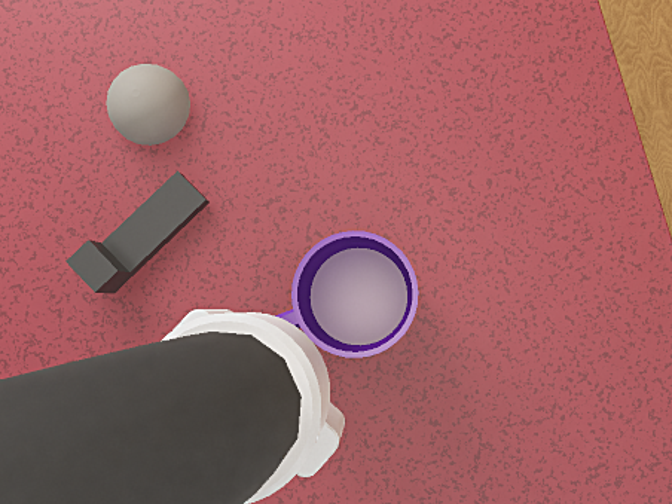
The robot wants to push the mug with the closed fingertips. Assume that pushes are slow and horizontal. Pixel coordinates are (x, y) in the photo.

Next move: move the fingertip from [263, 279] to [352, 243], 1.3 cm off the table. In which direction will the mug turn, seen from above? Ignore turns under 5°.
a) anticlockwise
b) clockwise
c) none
b
